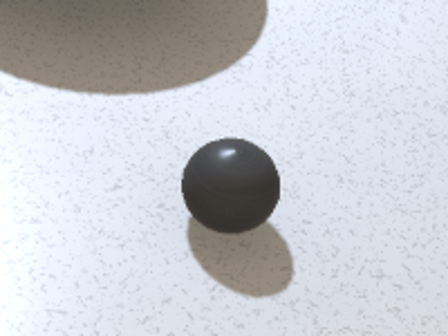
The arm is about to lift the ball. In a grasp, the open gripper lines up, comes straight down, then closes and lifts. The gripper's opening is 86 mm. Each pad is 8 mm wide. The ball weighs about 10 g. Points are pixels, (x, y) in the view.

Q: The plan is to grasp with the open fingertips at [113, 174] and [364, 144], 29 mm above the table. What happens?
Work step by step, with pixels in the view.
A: Way in: clear.
The fingers overlap it by 3 mm from their tips.
They meet a corner or a slope.
That's too steep for friction to hold.
Answer: It slips out of the fingers as they lift.
